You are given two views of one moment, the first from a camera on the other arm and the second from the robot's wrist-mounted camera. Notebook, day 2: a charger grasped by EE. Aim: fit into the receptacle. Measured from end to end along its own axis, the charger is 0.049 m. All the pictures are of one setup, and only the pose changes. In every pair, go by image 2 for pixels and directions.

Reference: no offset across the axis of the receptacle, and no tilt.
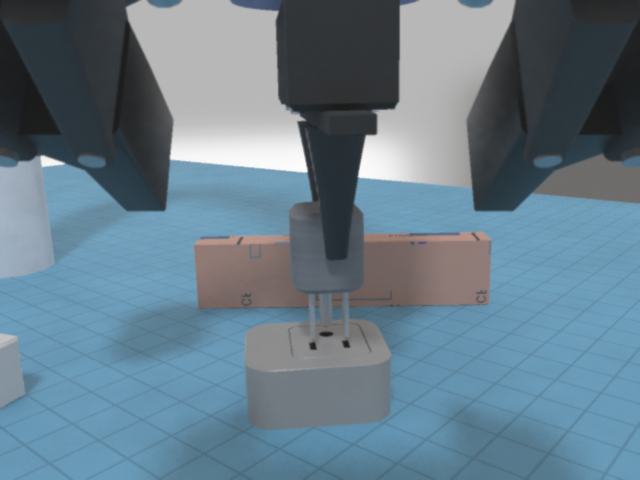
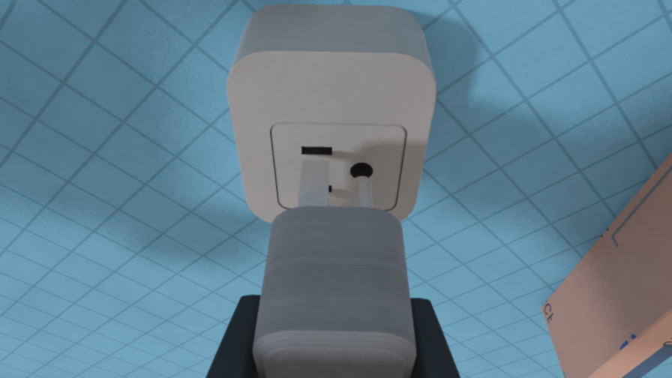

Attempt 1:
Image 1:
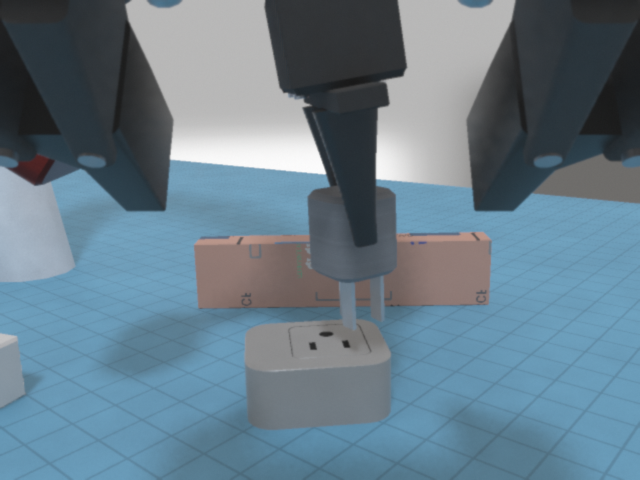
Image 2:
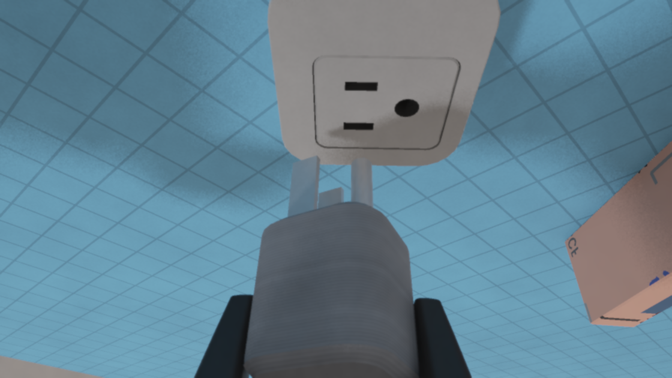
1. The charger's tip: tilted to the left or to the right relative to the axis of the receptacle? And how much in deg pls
0°
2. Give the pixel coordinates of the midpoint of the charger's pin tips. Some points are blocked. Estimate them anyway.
[338, 170]
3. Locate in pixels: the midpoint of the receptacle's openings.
[381, 107]

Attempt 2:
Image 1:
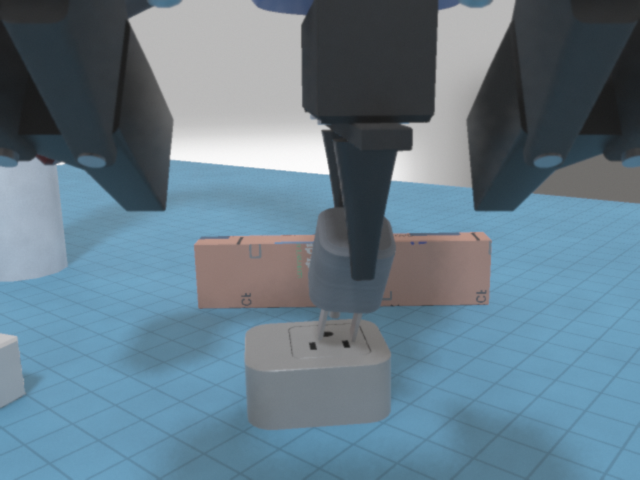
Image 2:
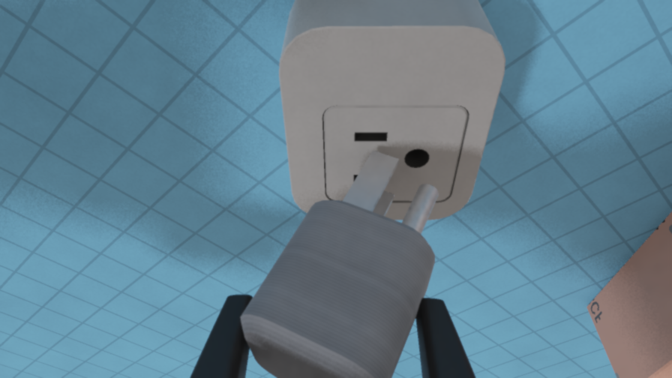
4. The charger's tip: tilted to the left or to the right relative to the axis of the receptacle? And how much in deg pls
26° right
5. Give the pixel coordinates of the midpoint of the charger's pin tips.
[405, 181]
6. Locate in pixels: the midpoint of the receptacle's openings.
[391, 158]
